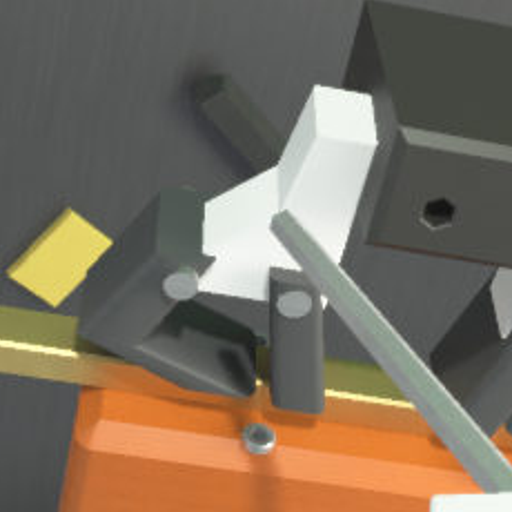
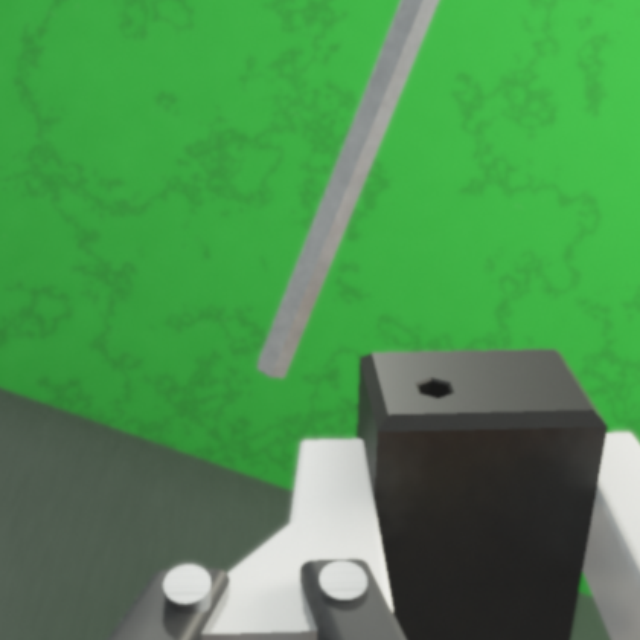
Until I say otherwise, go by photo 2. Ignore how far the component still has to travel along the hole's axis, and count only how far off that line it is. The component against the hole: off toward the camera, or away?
toward the camera
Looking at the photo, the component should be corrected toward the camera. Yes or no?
No
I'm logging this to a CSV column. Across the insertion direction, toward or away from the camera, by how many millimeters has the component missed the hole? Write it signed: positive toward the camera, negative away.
4.8
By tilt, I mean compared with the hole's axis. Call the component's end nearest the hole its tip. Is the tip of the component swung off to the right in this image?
No.
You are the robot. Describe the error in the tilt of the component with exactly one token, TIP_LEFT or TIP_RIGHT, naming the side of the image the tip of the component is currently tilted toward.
TIP_LEFT
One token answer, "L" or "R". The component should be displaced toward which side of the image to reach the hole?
R
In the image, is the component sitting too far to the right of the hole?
No
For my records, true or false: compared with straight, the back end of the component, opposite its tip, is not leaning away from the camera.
False
